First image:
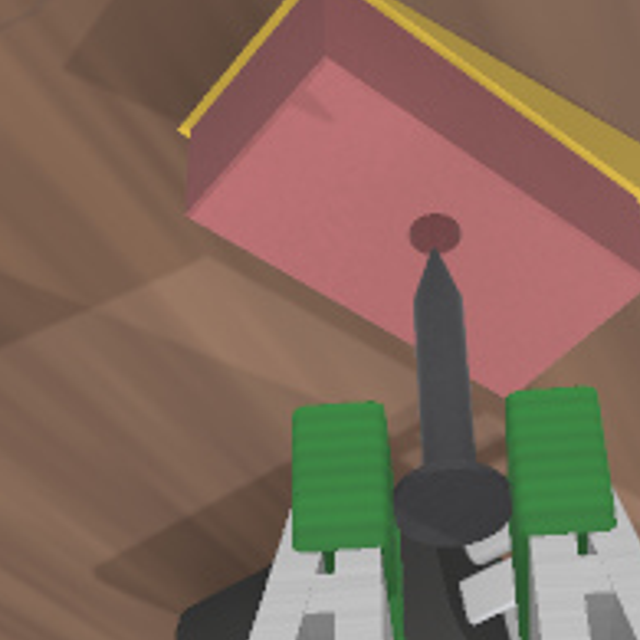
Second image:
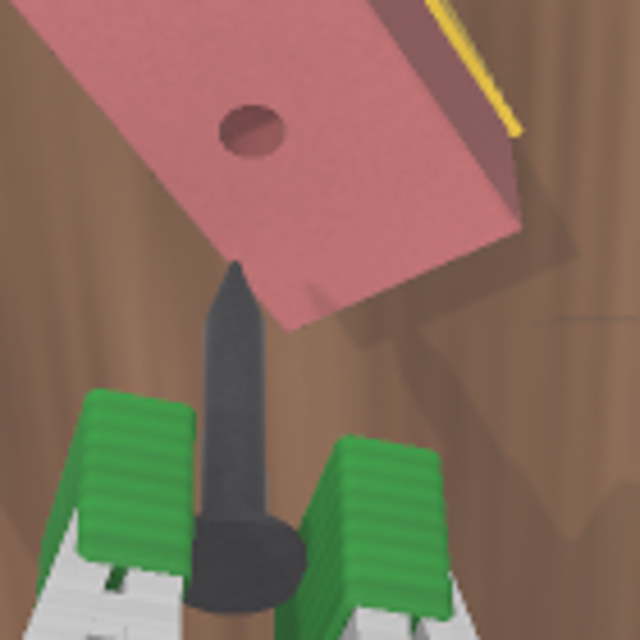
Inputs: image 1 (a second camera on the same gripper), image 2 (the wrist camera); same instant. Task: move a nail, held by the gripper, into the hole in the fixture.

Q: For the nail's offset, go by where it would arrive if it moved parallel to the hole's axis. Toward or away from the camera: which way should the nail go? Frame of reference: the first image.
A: Away from the camera

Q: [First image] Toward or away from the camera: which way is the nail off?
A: Toward the camera
